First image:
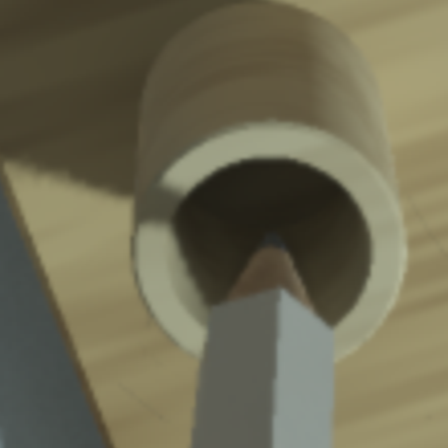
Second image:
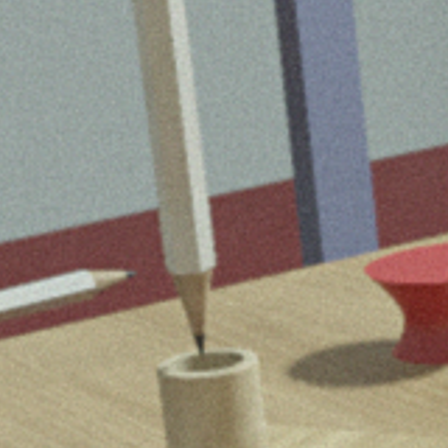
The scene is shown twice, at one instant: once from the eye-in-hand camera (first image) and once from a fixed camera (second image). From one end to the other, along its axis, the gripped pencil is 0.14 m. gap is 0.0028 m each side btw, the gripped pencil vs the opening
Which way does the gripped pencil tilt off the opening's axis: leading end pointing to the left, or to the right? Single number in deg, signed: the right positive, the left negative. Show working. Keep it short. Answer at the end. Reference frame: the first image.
Leading end at [272, 238]
20 mm back along its center line: [265, 361]
If it were straight, that would be at [278, 344]
The difference has a component of 14.2 px to the left
At about 14.96 px/mm, that's 14.2 / 14.96 = 0.9 mm
Its back end leans asin(0.9 / 20) = 3° that way, so its leading end points to the right
=> 3
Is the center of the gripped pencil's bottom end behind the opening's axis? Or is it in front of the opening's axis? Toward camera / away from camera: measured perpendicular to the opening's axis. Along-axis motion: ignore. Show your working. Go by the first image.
The first image: leading end at [272, 238], opening at [269, 254]
The second image: leading end at [201, 353], opening at [206, 362]
Let g be the gap along the axis, d the offset away from the first image's camera, and s the offset to the right in the first image
s ≈ 0.3 mm
In the first image it looks -1.1 mm out along the axis: 0.36 g + 0.93 d = -1.1
In the second image it looks 1.8 mm out along the axis: 0.97 g - 0.2 d + 0.16 s = 1.8
Solving: g = 1.4 mm, d = -1.7 mm
=> In front
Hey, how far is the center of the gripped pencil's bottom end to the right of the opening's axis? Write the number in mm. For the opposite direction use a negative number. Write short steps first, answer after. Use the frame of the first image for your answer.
Leading end at [272, 238], opening at [269, 254]
Gap along the axis ≈ 1.4 mm
Pushed straight in, it lands at [272, 232]
Its miss has a component of 4.3 px to the right
Scale that way ≈ 13.6 px/mm
Offset = 4.3 / 13.6 = 0.3 mm
=> 0.3
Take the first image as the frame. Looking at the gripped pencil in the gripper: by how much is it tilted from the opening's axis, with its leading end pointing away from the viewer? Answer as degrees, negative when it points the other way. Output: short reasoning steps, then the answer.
Leading end at [272, 238]
20 mm back along its center line: [265, 361]
If it were straight, that would be at [278, 344]
The difference has a component of 17.4 px away from the viewer
At about 13.75 px/mm, that's 17.4 / 13.75 = 1.3 mm
Its back end leans asin(1.3 / 20) = 4° that way, so its leading end points toward the viewer
=> -4
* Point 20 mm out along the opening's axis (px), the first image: [274, 359]
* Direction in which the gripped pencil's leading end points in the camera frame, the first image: [-0.06, -0.48, 0.87]
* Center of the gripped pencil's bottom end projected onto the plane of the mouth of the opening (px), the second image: [202, 360]
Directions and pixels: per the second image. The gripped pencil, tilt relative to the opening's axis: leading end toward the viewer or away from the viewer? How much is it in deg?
Away, 5 degrees
